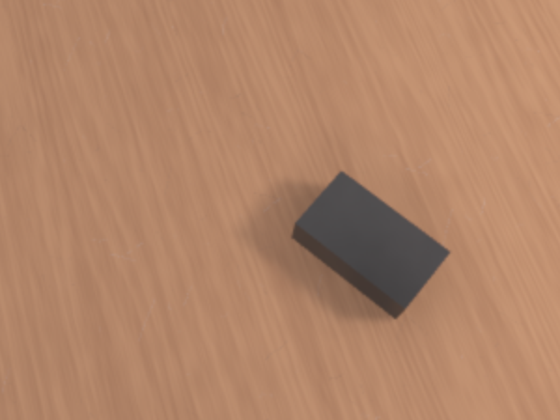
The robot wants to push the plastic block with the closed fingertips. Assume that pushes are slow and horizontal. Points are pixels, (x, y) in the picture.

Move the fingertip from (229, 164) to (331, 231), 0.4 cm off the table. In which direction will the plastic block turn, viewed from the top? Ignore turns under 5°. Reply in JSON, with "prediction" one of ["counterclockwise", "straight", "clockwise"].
{"prediction": "straight"}
